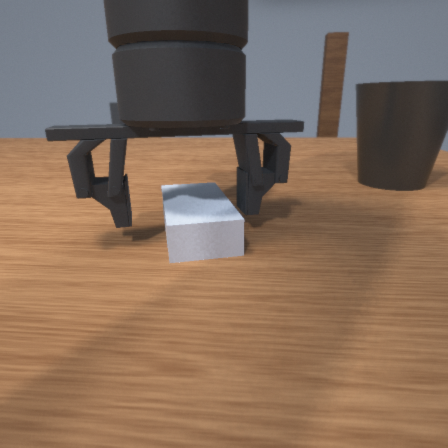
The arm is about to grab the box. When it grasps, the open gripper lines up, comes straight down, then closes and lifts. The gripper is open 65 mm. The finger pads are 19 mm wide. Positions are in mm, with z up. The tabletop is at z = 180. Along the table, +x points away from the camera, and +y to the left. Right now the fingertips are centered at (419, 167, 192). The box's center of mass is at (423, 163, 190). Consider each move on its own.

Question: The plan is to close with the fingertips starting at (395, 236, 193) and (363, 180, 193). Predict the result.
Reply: The fingers miss it, and close on air.

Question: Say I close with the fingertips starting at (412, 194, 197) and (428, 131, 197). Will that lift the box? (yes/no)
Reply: yes

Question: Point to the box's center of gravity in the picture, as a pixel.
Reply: (196, 215)

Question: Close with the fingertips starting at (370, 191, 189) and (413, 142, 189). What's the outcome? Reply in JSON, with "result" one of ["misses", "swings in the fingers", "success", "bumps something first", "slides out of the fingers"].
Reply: {"result": "bumps something first"}

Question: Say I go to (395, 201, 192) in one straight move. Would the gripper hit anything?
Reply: Yes

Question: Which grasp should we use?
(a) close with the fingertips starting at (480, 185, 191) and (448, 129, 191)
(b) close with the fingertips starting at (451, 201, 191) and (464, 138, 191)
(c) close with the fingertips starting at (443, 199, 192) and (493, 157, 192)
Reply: (b)
